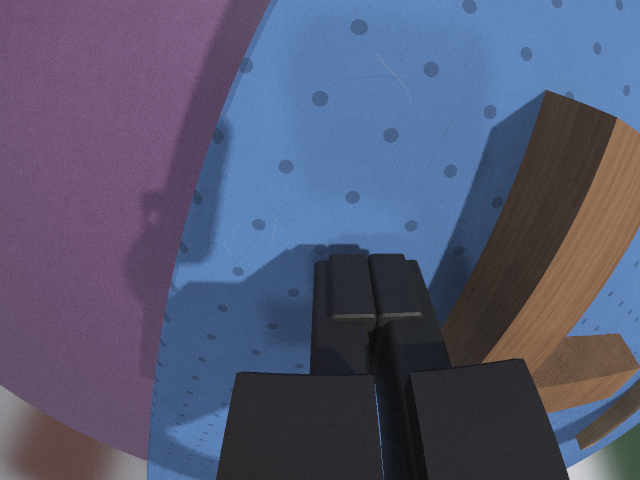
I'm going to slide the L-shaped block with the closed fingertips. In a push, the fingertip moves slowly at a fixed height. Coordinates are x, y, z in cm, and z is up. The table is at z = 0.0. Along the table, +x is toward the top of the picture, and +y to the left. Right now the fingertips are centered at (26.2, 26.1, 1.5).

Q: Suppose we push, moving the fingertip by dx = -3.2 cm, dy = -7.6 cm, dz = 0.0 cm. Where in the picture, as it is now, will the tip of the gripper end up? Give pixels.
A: (541, 343)

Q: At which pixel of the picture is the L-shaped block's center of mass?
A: (547, 344)

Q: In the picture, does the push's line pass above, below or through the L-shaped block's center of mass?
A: Through it

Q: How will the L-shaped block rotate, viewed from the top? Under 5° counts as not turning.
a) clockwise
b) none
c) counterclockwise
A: b

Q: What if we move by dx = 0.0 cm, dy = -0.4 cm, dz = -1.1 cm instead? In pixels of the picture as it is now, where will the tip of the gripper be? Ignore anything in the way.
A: (373, 266)

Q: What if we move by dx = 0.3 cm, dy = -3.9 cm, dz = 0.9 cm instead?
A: (507, 302)

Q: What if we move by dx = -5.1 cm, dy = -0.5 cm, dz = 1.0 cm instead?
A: (365, 410)

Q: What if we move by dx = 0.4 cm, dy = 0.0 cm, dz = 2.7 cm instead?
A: (376, 370)
